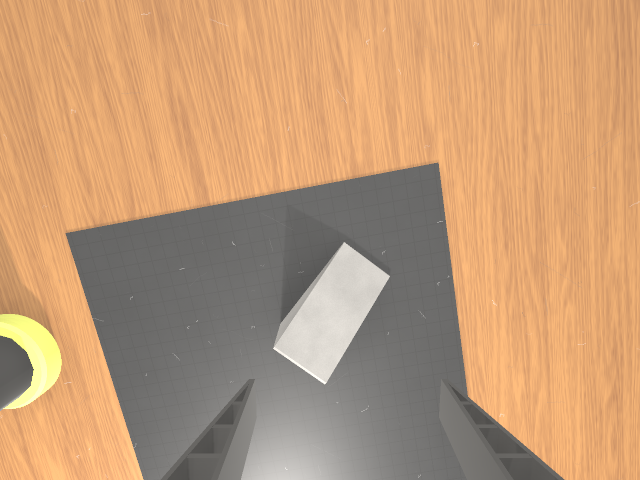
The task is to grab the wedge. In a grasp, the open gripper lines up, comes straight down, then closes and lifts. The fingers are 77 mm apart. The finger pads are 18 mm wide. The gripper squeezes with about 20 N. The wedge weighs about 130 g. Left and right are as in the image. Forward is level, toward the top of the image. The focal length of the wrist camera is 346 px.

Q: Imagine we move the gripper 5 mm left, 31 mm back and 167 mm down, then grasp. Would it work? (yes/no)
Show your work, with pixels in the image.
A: Open fingertips: [286, 314] and [371, 314]
Their height above the table: 17 mm
Way in: a finger hits the wedge at [280, 337].
Answer: no
